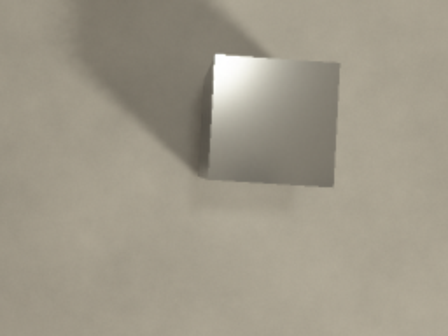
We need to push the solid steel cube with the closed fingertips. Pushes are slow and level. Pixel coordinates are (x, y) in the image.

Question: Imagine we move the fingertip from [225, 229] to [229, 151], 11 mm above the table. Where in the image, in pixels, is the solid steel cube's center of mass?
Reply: [260, 126]

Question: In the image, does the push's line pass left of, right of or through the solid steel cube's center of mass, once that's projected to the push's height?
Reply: Left of it

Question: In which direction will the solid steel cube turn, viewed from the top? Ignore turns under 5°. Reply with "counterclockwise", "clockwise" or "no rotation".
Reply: clockwise
